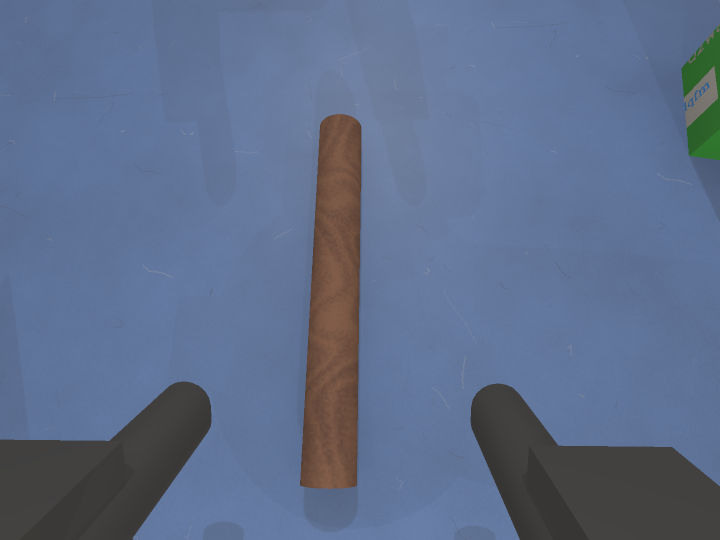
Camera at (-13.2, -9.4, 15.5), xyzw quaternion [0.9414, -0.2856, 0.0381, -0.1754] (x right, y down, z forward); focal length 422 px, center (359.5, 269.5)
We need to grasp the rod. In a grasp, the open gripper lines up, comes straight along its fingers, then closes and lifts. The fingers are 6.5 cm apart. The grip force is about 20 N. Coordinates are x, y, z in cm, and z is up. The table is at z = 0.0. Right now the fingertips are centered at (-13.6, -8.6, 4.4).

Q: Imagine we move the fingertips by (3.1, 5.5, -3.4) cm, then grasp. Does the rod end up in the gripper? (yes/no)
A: yes

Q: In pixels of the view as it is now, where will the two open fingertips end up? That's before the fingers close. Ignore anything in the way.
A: (252, 241) and (423, 241)

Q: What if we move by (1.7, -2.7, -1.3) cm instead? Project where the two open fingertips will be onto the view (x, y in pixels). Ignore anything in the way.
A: (330, 462) and (574, 465)

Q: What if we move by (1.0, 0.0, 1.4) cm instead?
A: (227, 384) and (518, 386)
